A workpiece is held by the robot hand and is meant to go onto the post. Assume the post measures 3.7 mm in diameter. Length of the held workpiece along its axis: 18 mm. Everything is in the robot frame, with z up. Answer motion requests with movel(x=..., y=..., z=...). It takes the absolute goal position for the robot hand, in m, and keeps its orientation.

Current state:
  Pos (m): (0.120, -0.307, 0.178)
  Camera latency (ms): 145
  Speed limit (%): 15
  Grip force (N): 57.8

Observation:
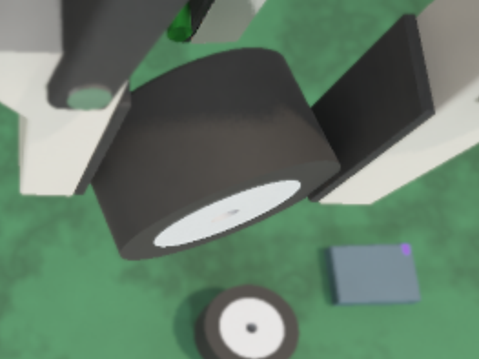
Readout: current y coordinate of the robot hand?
-0.307
